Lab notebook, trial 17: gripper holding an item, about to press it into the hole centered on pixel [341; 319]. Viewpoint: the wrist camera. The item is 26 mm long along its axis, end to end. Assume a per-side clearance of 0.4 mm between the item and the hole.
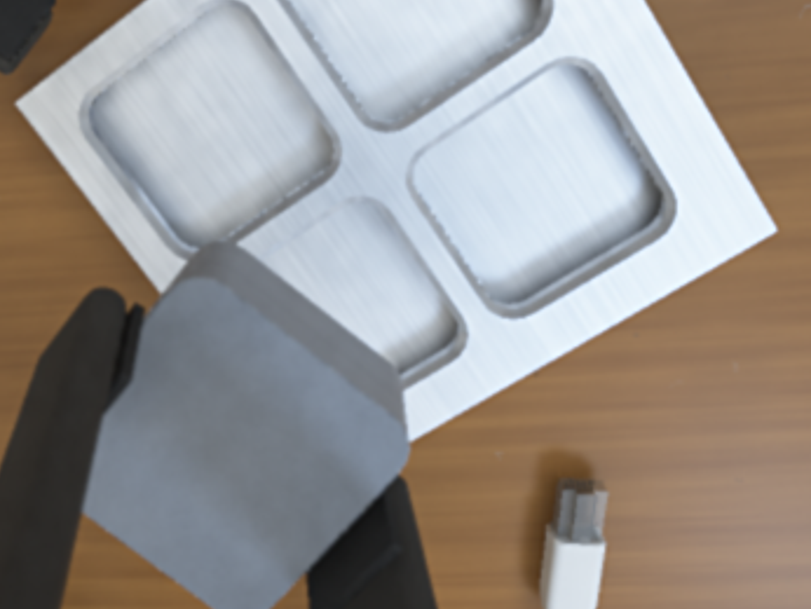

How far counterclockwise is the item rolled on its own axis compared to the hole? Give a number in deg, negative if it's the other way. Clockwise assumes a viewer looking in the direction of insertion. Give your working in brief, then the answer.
Across its leading end, its midline runs from (139, 322) to (337, 473)
Matched to the hole, that would run from (165, 298) to (310, 495)
So it's rolled about 17° counterclockwise
So: +17

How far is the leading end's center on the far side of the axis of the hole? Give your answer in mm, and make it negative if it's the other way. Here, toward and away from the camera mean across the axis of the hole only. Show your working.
Leading end at (239, 398), hole at (341, 319)
Gap along the axis ≈ 73.3 mm
Pushed straight in, it lands at (266, 276)
Its miss has a component of 34.9 px toward the camera
Scale that way ≈ 3.8 px/mm
Offset = 34.9 / 3.8 = 9.2 mm
So: -9.2

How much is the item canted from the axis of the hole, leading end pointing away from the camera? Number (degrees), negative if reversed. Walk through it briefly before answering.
If it were straight, the item would be seen about 25° from end-on
It's seen about 22° from end-on
Its back end leans 25 - 22 = 3° toward the camera, so its leading end points away from the camera
So: +3

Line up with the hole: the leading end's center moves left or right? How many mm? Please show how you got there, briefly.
Leading end at (239, 398), hole at (341, 319)
Gap along the axis ≈ 73.3 mm
Pushed straight in, it lands at (266, 276)
Its miss has a component of 78.8 px left
Scale that way ≈ 4.03 px/mm
Offset = 78.8 / 4.03 = 19.6 mm
So: Right, 19.6 mm

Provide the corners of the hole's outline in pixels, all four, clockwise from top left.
(212, 295), (367, 192), (471, 342), (317, 434)

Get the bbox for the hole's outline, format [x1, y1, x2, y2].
[212, 192, 471, 434]

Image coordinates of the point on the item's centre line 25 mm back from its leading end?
(221, 456)

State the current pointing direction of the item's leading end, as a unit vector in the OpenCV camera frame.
[0.12, -0.29, 0.95]

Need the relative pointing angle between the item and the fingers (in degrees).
12°

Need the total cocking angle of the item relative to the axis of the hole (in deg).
3°
